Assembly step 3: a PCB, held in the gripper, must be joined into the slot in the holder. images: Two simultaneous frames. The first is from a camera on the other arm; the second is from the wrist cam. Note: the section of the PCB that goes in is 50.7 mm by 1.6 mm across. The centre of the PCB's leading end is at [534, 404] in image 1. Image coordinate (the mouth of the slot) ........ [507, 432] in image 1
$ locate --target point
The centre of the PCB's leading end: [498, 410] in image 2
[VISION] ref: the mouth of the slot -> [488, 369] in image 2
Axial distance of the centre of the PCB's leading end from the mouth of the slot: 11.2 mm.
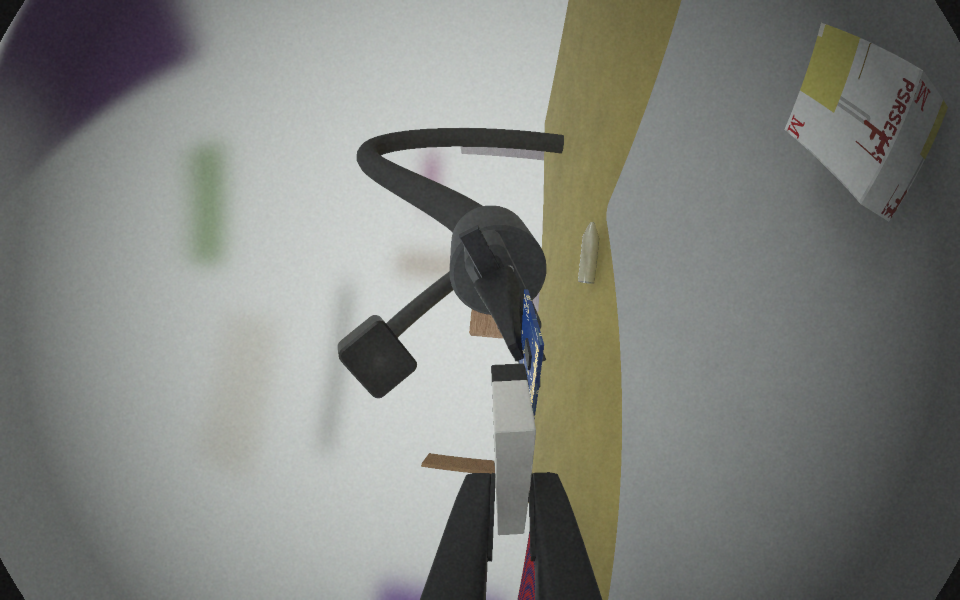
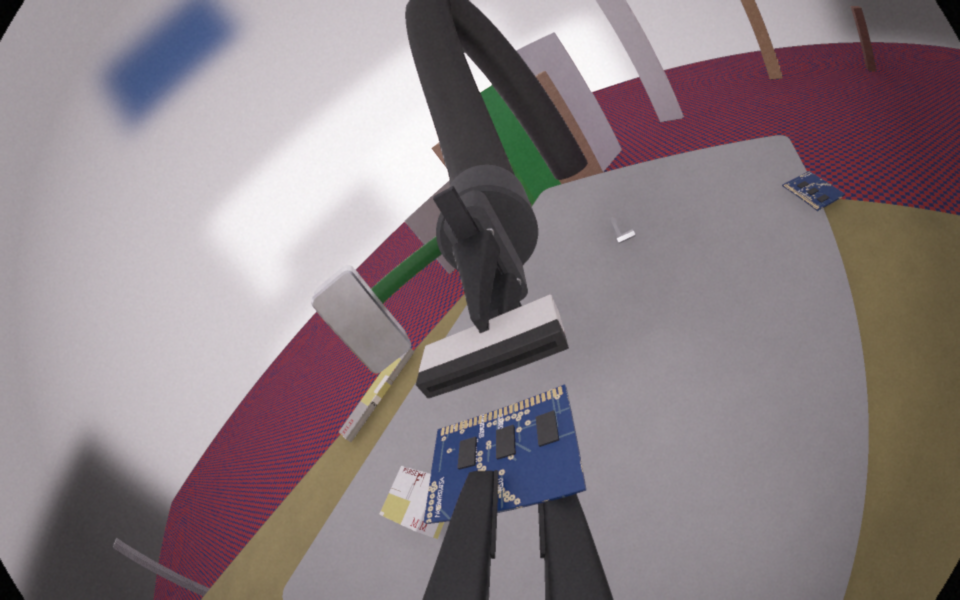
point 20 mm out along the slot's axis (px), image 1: [504, 391]
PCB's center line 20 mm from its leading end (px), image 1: [527, 368]
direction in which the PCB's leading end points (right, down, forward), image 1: [0.01, 0.46, -0.89]
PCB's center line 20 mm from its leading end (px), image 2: [498, 458]
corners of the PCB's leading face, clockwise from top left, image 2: [438, 428], [563, 384], [564, 387], [441, 430]
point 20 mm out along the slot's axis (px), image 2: [487, 412]
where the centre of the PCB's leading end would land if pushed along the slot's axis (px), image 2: [497, 387]
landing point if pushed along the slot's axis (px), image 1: [538, 428]
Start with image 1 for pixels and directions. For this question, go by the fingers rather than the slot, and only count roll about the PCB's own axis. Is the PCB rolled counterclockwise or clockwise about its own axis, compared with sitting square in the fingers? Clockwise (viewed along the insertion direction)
counterclockwise
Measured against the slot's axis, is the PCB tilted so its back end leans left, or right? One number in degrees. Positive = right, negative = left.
0.0
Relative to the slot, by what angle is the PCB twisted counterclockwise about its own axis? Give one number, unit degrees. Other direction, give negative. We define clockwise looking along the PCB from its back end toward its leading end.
2.5
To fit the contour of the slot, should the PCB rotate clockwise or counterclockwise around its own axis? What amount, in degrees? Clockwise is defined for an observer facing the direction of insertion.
clockwise, 2.5°
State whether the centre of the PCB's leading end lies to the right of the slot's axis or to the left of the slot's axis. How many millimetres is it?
right, 10.2 mm
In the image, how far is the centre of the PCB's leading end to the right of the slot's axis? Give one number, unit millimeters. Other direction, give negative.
10.2
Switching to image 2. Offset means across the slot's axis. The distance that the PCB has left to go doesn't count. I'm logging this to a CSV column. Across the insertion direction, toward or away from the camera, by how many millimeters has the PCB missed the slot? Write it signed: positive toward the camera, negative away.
-9.5
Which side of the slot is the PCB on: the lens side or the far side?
the far side
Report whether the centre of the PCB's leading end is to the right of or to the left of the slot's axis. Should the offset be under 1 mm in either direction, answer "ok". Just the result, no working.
right
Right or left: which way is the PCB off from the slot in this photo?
It's off to the right.
